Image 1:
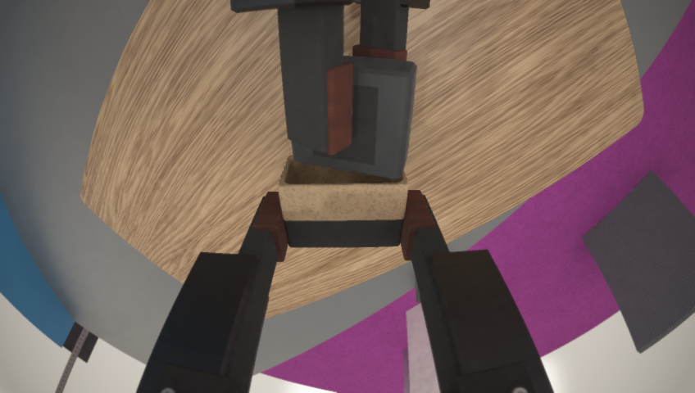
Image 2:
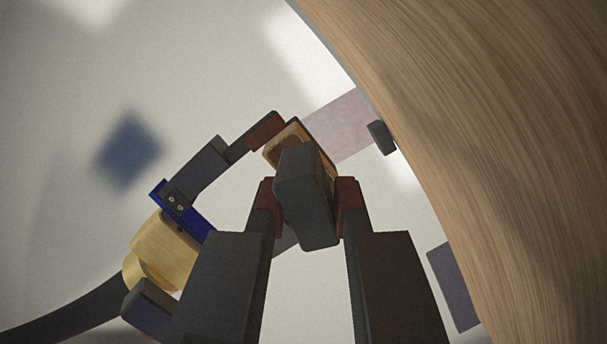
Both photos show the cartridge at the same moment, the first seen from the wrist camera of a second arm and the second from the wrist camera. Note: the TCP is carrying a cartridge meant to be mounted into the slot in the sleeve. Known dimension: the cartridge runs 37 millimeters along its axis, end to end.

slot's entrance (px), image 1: (342, 168)
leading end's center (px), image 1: (351, 158)
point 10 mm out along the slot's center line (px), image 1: (342, 143)
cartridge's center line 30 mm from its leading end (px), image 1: (350, 80)
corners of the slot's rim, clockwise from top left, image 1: (291, 156), (394, 155), (403, 181), (282, 183)
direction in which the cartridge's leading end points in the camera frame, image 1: [0.01, 0.77, 0.63]
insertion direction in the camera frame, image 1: [0.01, 0.82, 0.57]
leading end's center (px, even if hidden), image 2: (310, 176)
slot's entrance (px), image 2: (303, 172)
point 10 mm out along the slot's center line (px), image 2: (304, 180)
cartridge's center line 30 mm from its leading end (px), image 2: (308, 210)
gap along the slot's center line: 2.9 mm
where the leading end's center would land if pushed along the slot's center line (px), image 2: (309, 174)
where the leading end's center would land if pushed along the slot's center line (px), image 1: (351, 165)
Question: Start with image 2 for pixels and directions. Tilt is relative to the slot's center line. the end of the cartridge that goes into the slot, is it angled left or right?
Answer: right
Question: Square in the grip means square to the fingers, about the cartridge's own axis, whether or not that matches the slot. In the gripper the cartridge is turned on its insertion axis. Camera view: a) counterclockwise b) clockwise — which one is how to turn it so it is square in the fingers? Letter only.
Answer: b
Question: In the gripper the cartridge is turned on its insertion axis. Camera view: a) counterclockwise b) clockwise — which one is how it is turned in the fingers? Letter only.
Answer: a
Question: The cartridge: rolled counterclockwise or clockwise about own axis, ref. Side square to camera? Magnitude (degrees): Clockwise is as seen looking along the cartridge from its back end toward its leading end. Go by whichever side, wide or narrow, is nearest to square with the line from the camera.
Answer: counterclockwise, 20 degrees
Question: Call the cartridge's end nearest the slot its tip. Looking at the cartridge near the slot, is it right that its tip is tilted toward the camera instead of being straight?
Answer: Yes
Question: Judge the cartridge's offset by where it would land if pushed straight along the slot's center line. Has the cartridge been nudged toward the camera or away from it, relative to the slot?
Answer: Away from it
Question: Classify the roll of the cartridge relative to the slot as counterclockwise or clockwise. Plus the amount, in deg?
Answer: clockwise, 18 degrees
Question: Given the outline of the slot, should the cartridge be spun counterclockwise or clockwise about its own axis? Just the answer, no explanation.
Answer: counterclockwise
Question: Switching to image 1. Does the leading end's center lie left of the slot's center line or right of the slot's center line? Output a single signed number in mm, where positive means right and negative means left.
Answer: 3.0
